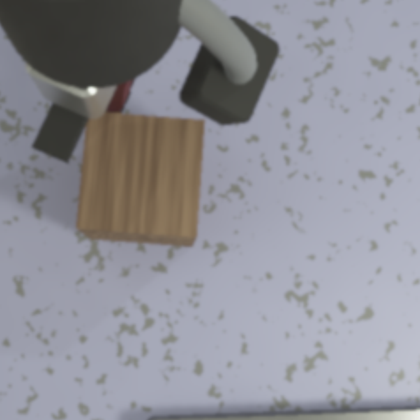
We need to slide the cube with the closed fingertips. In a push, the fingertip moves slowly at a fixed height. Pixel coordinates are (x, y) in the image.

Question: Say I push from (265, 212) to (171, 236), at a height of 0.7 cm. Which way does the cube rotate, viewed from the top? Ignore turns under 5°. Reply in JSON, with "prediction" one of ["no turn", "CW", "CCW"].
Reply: {"prediction": "CW"}
